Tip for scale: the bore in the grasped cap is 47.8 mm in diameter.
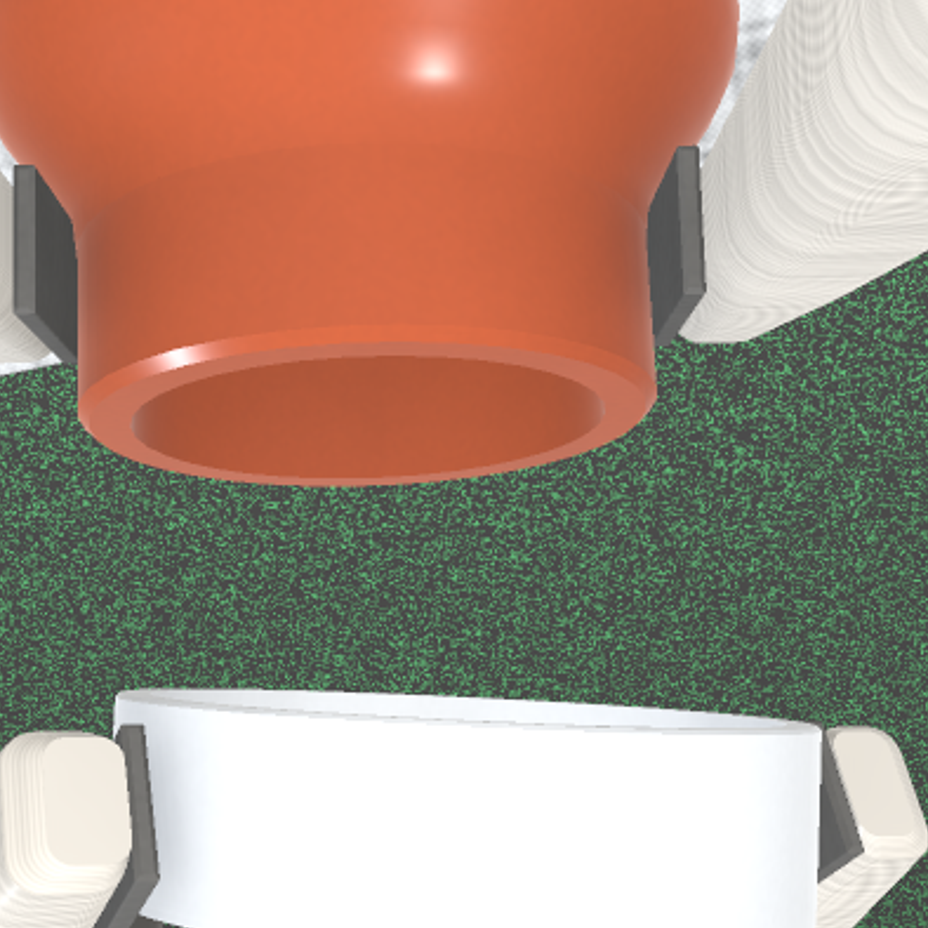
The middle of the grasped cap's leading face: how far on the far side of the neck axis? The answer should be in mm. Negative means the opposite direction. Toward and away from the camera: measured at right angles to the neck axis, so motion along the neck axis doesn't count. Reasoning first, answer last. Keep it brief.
Leading end at [465, 706], neck at [368, 425]
Gap along the axis ≈ 23.2 mm
Pushed straight on, it lands at [452, 411]
Its miss has a component of 10.2 px nearer to the camera
Scale that way ≈ 3.22 px/mm
Offset = 10.2 / 3.22 = 3.2 mm
Answer: -3.2
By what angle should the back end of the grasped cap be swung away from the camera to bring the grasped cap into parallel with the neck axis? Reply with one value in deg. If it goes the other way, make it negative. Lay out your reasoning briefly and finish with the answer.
If it were straight, the grasped cap would be seen about 85° from end-on
It's seen about 92° from end-on
Its back end leans 92 - 85 = 7° further from the camera, so its leading end points nearer to the camera
Answer: -7
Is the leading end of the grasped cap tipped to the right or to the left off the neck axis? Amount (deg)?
Right, 5°
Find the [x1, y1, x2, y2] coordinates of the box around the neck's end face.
[89, 342, 644, 486]
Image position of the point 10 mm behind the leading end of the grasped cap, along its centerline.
[459, 839]
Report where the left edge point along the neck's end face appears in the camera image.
[94, 436]
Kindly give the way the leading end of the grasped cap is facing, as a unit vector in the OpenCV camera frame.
[0.05, -1.00, 0.08]
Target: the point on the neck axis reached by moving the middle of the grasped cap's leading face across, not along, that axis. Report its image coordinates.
[378, 713]
